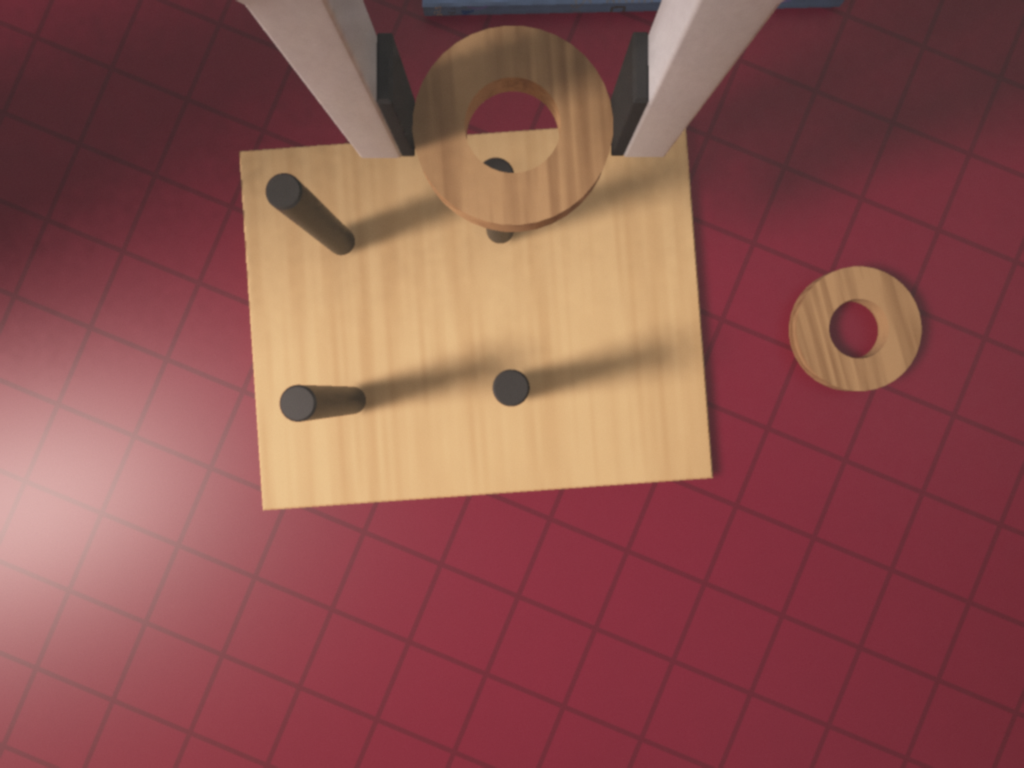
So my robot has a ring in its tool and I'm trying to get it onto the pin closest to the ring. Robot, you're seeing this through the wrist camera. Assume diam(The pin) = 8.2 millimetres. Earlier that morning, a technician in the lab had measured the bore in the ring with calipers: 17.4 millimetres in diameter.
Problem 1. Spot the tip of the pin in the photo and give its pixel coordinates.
(495, 175)
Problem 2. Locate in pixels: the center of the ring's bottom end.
(512, 137)
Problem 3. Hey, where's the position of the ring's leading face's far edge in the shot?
(508, 42)
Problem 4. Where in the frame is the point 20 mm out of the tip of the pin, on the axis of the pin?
(492, 131)
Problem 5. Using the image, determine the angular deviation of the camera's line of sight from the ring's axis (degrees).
25
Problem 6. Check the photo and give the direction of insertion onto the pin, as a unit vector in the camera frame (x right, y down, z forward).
[0.00, 0.01, 1.00]
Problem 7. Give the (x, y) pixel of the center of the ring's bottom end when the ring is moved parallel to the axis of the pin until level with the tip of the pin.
(512, 171)
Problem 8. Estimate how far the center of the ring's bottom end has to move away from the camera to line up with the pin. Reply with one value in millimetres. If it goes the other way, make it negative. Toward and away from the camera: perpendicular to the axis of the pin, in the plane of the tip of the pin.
-0.5
